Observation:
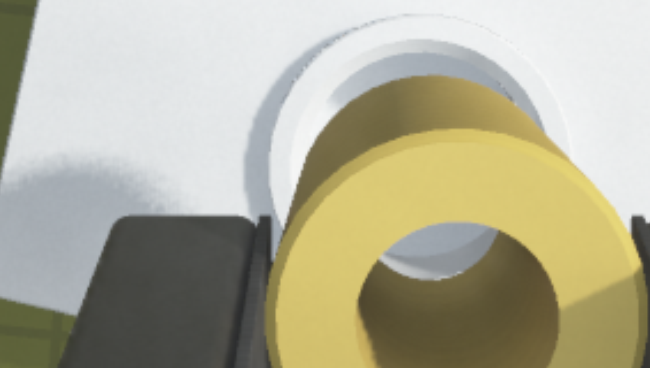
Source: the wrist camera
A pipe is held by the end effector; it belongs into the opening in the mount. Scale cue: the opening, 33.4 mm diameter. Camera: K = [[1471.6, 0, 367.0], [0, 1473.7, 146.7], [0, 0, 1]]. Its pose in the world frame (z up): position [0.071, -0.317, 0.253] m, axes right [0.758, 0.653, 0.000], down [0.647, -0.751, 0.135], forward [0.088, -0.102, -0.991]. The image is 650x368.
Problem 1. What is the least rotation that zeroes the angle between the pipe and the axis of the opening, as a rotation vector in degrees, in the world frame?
[0, 0, 0]

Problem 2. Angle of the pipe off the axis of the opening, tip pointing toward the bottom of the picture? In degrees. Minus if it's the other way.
+0.1

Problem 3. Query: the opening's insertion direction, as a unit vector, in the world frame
[0.00, 0.00, -1.00]

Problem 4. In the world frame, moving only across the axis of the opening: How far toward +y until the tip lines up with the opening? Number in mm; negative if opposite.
0.0

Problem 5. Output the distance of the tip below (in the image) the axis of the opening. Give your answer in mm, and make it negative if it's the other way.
0.0

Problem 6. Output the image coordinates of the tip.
(430, 209)

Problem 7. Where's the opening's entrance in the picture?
(420, 169)

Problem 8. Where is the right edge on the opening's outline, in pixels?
(536, 169)

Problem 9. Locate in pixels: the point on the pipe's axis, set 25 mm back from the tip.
(440, 251)

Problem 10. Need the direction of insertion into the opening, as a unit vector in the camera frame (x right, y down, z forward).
[0.00, -0.13, 0.99]

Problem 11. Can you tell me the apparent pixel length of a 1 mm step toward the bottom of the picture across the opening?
6.9

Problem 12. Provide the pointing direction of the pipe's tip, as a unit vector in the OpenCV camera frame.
[0.00, -0.13, 0.99]

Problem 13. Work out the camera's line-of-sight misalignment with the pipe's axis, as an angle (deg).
10.4

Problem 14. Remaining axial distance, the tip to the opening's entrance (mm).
Can't tell exactly when looking along the axis: roughly 18 to 40 mm. A side view would help.

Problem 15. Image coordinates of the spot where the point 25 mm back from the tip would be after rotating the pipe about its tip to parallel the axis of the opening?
(440, 251)

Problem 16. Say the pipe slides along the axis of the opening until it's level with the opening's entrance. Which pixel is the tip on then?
(420, 169)
